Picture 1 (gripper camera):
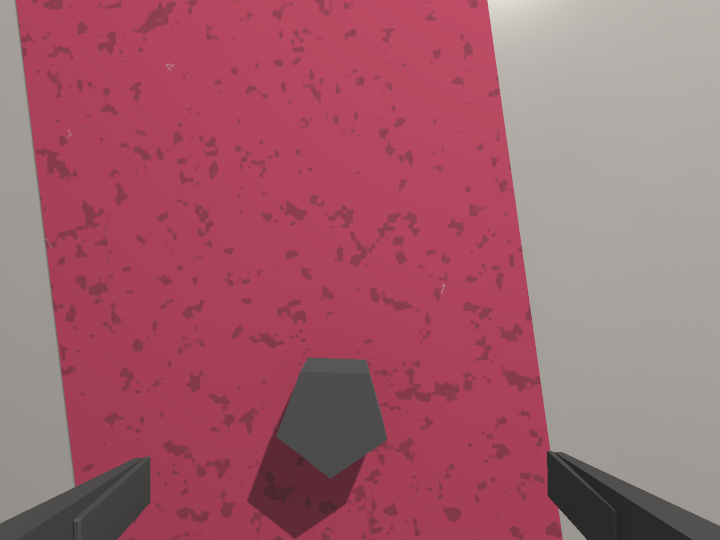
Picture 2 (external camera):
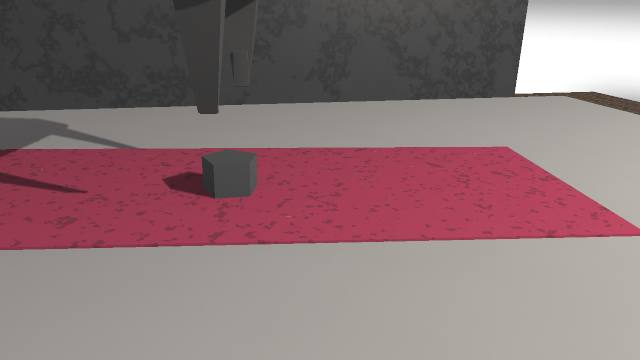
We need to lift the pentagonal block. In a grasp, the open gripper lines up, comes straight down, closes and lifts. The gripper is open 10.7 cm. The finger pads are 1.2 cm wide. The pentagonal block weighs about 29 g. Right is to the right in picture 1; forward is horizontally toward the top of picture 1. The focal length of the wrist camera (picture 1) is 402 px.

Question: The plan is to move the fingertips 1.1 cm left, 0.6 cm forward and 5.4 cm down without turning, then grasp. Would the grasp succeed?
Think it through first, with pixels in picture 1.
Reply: Open fingertips: [189, 397] and [454, 394]
Their height above the table: 2.0 cm
Way in: clear.
The fingers overlap it by 0.6 cm from their tips.
Width at the pads: 3.7 cm
Once gripped, the pads press on it about 20° from head-on.
Weight: about 29 g
Center of mass: [334, 408], 0.7 cm horizontally from the middle of where it's gripped
The pads can hold that.
Answer: Yes

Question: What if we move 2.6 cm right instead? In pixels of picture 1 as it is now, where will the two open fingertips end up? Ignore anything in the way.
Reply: [249, 477] and [640, 472]
